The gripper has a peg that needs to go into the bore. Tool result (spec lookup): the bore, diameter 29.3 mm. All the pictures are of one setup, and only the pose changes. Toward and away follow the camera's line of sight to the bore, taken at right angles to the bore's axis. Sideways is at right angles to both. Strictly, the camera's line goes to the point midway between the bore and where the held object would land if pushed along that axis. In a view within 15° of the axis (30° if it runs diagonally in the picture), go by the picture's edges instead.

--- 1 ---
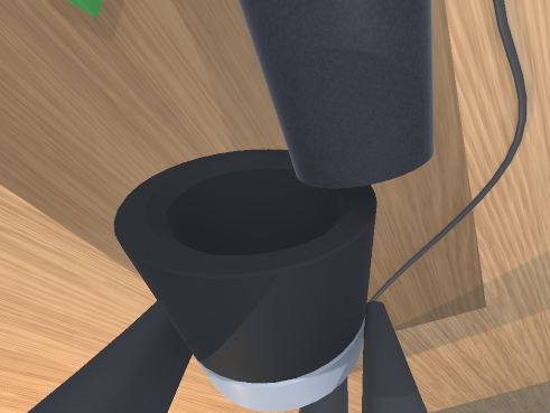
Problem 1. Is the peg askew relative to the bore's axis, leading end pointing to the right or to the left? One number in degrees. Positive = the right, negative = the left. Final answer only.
12.6
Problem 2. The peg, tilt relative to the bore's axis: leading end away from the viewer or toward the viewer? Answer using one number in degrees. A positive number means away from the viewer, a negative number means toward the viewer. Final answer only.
-5.8

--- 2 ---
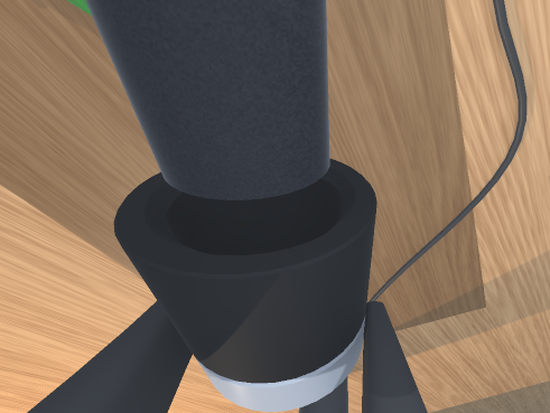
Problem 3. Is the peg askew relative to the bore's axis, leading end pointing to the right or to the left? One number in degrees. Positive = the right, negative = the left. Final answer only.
0.0
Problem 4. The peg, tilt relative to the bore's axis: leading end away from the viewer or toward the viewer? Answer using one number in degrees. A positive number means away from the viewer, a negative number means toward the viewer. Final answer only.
0.0

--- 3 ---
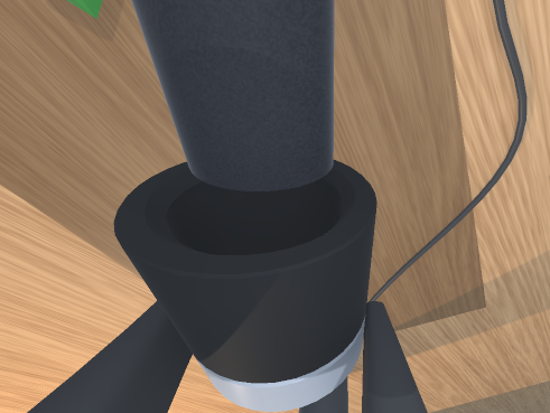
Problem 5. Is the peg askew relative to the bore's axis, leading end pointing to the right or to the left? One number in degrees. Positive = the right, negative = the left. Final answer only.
-1.1
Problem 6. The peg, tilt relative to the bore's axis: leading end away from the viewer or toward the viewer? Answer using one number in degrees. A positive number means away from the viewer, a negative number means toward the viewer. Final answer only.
-0.1

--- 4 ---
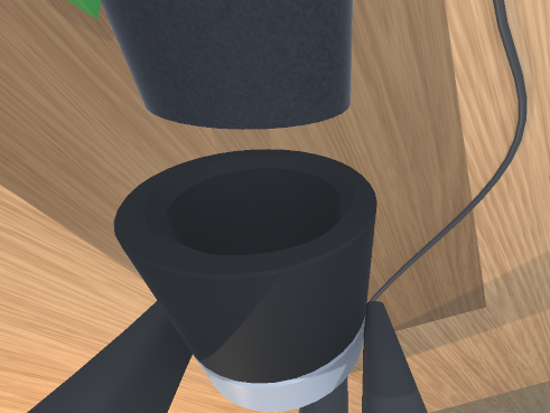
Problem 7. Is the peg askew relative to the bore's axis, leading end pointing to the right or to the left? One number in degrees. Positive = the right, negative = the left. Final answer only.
0.4
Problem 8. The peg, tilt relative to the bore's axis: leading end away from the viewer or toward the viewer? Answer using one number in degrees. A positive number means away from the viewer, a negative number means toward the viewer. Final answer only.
0.9
